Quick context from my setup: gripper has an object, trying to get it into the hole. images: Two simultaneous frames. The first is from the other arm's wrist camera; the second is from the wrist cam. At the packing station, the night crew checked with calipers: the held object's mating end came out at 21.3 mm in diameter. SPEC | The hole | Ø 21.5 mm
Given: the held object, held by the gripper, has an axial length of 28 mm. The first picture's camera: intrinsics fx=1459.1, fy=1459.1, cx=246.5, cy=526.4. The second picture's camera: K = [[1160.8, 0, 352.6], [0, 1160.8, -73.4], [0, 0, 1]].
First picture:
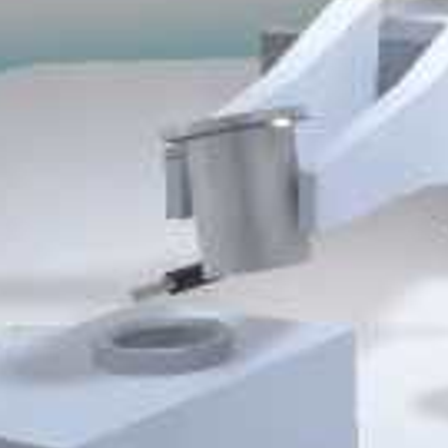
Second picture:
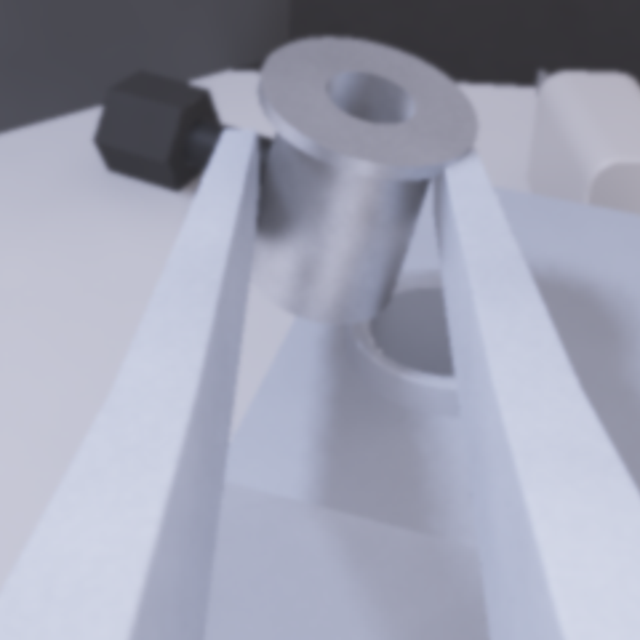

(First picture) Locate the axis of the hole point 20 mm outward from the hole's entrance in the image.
(154, 230)
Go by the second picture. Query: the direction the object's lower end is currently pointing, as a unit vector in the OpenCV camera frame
[-0.24, 0.89, 0.39]
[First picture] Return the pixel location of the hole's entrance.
(162, 332)
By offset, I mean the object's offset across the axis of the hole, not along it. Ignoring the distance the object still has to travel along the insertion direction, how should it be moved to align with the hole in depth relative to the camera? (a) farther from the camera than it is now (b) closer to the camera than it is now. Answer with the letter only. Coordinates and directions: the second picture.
a
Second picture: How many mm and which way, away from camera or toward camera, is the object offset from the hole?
7.7 mm toward the camera.
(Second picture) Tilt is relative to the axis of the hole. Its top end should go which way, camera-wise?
Away from the camera.
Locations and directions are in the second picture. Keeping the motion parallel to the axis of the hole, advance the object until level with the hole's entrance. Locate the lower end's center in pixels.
(314, 340)
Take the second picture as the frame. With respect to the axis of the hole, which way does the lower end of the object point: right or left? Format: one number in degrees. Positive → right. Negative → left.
-10
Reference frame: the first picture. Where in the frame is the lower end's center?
(259, 269)
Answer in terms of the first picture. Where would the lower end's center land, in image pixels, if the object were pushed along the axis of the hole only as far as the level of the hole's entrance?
(262, 329)
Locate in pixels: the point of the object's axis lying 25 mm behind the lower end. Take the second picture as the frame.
(364, 117)
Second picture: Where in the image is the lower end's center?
(320, 267)
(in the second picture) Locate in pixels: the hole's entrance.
(443, 322)
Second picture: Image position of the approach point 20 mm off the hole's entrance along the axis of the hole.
(457, 200)
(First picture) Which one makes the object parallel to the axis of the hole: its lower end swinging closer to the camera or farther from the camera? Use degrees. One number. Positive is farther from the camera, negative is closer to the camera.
10
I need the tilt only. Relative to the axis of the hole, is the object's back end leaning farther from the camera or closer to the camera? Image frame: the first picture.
Farther
